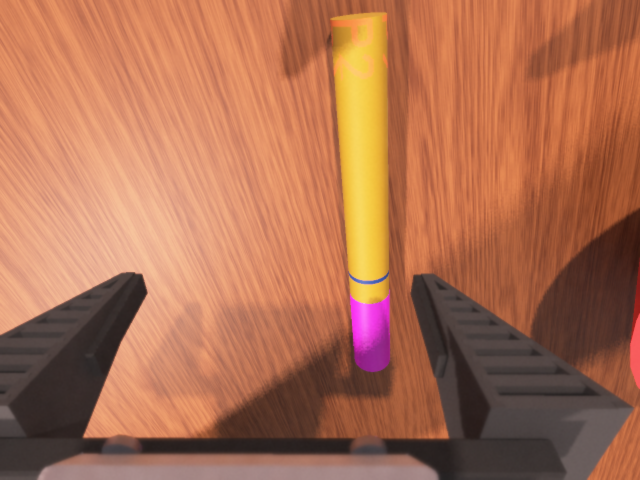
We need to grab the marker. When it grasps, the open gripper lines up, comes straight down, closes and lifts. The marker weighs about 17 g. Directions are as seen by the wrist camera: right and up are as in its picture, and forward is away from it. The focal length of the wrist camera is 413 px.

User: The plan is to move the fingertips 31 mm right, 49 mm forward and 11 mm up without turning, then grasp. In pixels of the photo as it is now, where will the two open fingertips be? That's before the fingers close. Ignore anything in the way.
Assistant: [284, 238] and [465, 239]

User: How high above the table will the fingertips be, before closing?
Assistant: 11 mm

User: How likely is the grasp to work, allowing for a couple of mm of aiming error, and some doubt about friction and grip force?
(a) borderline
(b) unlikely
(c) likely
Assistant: a
